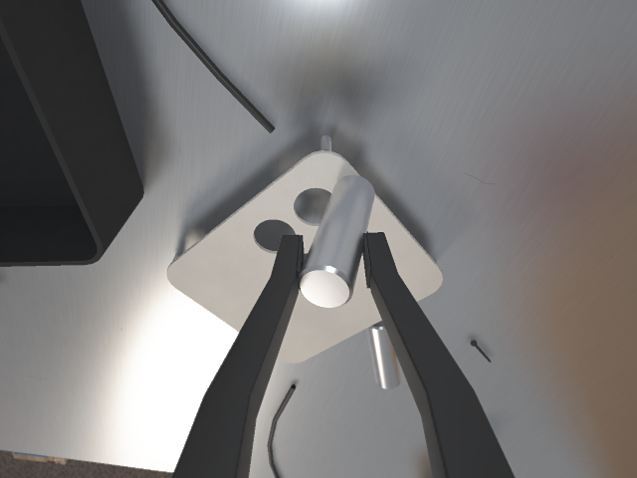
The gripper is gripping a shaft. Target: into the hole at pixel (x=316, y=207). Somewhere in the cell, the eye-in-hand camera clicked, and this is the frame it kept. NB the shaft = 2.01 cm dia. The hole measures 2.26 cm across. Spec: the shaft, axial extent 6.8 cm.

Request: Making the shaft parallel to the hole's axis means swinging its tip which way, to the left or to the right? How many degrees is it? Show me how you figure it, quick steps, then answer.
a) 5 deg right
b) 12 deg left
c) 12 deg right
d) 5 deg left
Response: Tip at (354,192)
50 mm back along its center line: (334,256)
If it were straight, that would be at (362,258)
The difference has a component of 27.6 px to the left
At about 2.61 px/mm, that's 27.6 / 2.61 = 10.6 mm
Its rear end leans asin(10.6 / 50) = 12° that way, so its tip points to the right
Answer: b
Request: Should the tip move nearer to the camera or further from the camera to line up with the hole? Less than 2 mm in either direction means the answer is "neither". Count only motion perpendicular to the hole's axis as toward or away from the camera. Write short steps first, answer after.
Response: Tip at (354,192), hole at (316,207)
Gap along the axis ≈ 2.0 mm
Pushed straight in, it lands at (354,190)
Its miss has a component of 15.4 px nearer to the camera
Scale that way ≈ 1.74 px/mm
Offset = 15.4 / 1.74 = 8.9 mm
Answer: further
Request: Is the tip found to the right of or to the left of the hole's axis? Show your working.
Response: Tip at (354,192), hole at (316,207)
Gap along the axis ≈ 2.0 mm
Pushed straight in, it lands at (354,190)
Its miss has a component of 38.8 px to the right
Scale that way ≈ 2.03 px/mm
Offset = 38.8 / 2.03 = 19.1 mm
Answer: right
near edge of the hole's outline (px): (314,187)
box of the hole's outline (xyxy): [293, 187, 338, 226]
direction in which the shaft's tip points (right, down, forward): [0.22, -0.58, 0.78]
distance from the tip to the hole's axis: 21.1 mm
